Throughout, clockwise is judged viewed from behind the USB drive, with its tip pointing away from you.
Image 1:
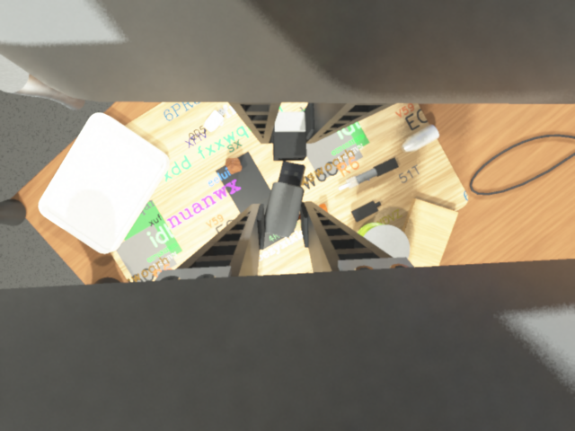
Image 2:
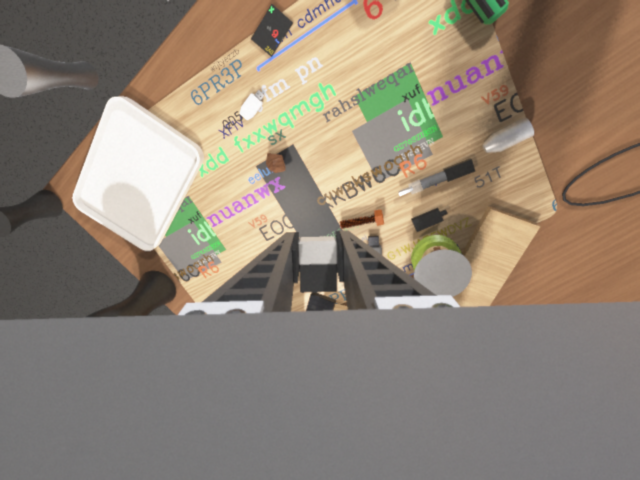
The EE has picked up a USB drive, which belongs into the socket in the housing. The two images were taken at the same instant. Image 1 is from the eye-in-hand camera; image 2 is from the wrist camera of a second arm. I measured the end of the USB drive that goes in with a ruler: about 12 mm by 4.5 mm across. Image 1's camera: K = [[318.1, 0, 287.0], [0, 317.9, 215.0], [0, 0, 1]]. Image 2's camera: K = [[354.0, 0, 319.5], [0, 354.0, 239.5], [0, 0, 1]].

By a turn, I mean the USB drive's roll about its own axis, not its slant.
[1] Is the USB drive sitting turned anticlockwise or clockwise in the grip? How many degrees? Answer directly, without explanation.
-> anticlockwise, 12°
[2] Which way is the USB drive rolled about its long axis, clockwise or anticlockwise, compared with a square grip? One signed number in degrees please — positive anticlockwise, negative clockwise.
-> 12
